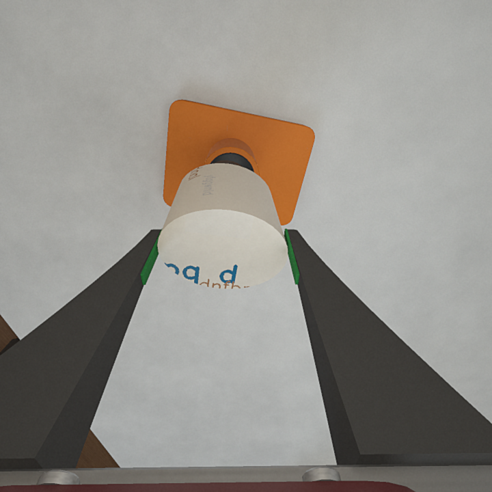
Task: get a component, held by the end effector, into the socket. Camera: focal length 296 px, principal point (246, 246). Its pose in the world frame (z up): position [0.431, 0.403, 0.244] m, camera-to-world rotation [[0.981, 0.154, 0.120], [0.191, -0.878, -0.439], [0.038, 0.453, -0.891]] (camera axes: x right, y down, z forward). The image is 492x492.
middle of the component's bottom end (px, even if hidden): (226, 183)
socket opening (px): (230, 177)
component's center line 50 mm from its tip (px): (225, 224)
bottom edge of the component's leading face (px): (226, 204)
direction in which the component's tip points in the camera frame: [-0.05, -0.53, 0.85]

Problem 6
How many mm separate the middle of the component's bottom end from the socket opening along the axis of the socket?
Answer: Hard to tell from nearly end-on: probably 3 to 23 mm. A look from the side would help.
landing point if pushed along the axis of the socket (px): (226, 176)

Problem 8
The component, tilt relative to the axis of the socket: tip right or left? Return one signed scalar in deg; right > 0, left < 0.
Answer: 0

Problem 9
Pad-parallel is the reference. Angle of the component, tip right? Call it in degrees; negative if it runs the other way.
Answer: -2

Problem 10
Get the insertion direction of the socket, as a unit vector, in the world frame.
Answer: [0.00, 0.00, -1.00]

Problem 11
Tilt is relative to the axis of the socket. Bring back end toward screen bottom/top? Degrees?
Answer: Toward screen top, 5°

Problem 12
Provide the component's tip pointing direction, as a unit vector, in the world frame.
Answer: [-0.02, 0.09, -1.00]

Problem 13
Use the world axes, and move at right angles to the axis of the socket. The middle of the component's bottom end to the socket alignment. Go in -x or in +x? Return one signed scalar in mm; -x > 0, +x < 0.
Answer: -3

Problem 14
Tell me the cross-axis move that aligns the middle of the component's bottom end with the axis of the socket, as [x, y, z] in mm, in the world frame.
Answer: [2.5, -0.3, 0.0]
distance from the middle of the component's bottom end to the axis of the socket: 3 mm
